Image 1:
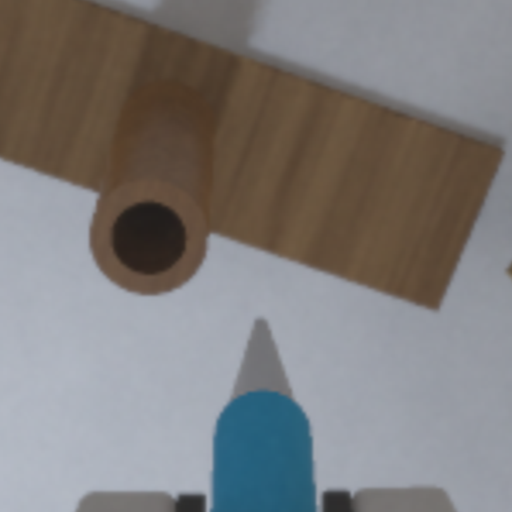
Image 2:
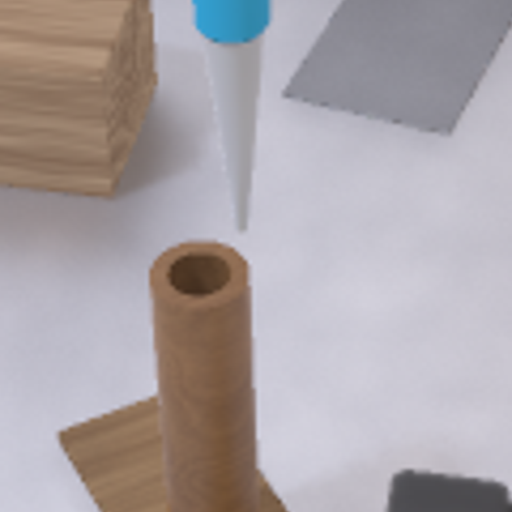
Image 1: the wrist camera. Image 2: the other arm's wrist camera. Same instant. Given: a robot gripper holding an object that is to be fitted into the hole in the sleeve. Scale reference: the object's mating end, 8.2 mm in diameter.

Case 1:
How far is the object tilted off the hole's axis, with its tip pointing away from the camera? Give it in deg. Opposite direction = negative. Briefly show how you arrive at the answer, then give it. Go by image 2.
If it were straight, the object would be seen about 49° from end-on
It's seen about 49° from end-on
Its back end leans 49 - 49 = 0°
=> 0
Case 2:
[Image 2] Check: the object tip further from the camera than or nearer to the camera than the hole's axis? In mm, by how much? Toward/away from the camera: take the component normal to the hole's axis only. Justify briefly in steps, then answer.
Image 2: tip at (241, 228), hole at (199, 274)
Image 1: tip at (261, 324), hole at (148, 238)
Let g be the gap along the axis, d the offset away from image 2's camera, and s the offset to the right in image 2
s ≈ 6.1 mm
In image 2 it looks 5.7 mm out along the axis: 0.74 g + 0.67 d - 0.01 s = 5.7
In image 1 it looks 14.0 mm across the axis (right is positive): -0.83 d + 0.56 s = 14.0
Solving: g = 19.3 mm, d = -12.8 mm
=> 12.8 mm nearer
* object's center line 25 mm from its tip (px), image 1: (262, 401)
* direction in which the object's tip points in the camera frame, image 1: [0.04, -0.37, 0.93]
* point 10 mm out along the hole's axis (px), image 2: (196, 221)
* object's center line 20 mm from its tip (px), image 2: (236, 110)
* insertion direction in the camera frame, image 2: [0.05, 0.75, 0.66]
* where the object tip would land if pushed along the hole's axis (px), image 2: (246, 334)
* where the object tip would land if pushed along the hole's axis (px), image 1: (260, 273)
